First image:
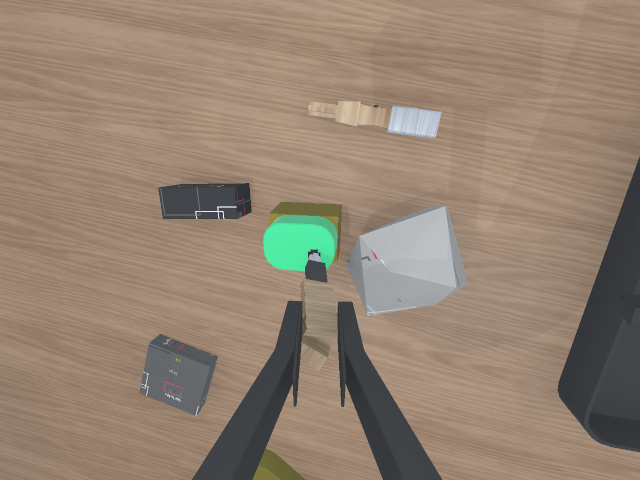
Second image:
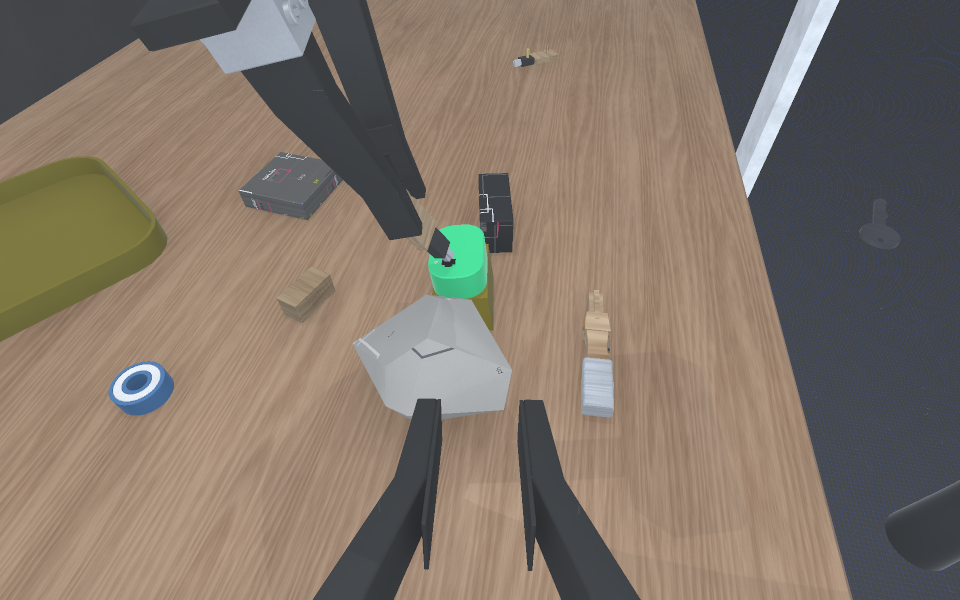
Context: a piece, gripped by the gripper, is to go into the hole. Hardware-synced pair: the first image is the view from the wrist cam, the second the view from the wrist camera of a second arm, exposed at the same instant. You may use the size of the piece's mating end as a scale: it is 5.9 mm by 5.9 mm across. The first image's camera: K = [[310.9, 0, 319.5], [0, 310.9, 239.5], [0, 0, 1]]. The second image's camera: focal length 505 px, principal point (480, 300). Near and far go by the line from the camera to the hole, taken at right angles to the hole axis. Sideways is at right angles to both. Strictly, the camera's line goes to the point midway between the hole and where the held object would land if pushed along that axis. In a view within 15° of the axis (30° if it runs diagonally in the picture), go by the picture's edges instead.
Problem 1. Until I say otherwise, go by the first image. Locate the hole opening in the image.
(314, 255)
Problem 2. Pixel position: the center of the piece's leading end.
(314, 256)
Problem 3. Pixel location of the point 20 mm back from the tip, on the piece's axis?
(316, 284)
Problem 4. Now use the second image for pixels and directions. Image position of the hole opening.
(448, 261)
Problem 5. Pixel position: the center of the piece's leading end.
(449, 256)
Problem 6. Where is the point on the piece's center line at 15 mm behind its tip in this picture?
(433, 241)
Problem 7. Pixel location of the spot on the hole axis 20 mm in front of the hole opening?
(442, 232)
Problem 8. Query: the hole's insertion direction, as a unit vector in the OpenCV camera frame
[0.11, 0.66, 0.74]
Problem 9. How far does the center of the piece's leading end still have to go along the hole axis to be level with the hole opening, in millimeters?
4.2 mm
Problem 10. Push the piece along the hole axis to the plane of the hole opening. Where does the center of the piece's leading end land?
(450, 262)
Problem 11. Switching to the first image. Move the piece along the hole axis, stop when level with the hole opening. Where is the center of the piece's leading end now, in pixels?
(315, 253)
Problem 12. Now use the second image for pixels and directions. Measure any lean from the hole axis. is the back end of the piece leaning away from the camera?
no
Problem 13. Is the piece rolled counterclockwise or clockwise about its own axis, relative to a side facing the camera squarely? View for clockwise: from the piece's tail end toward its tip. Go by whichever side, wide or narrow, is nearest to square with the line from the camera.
counterclockwise
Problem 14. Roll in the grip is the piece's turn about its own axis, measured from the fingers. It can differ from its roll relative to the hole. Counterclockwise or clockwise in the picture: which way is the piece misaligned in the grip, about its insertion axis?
clockwise
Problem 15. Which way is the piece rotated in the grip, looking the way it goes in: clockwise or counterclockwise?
clockwise
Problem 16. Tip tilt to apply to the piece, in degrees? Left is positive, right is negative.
+22.8°
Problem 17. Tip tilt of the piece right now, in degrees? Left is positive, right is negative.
-22.8°
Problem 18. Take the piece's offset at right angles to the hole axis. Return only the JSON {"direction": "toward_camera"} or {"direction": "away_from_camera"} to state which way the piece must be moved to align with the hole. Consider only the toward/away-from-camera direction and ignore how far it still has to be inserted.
{"direction": "away_from_camera"}
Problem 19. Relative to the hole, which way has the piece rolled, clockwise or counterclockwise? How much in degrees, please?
19.6 degrees clockwise
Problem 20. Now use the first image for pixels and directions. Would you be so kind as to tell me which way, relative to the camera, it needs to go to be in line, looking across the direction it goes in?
Away from the camera
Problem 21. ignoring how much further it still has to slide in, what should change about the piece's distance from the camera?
make it farther
